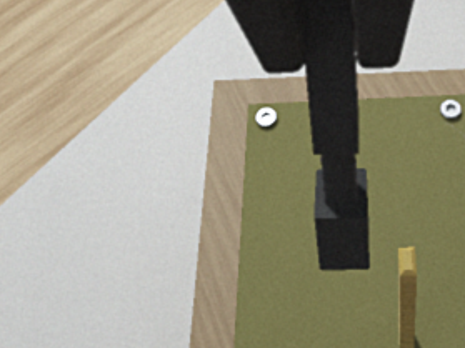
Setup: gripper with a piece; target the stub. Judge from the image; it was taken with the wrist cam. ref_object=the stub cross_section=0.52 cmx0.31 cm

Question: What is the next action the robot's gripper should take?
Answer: Swing the piece's upper end 16 deg toward the camera, pivoting on its bottom. Shift the piece 11.2 mm right and 1.4 mm toward the camera. Then push it straight on.

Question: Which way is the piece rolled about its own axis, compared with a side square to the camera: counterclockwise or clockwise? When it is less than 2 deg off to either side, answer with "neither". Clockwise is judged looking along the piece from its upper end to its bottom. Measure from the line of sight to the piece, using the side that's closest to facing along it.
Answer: clockwise
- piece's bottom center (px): (344, 245)
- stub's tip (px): (407, 259)
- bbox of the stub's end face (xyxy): [402, 249, 412, 269]
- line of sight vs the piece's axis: 38 deg
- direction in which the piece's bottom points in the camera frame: [0.06, 0.82, 0.57]
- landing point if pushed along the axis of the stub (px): (346, 255)
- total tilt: 16 deg
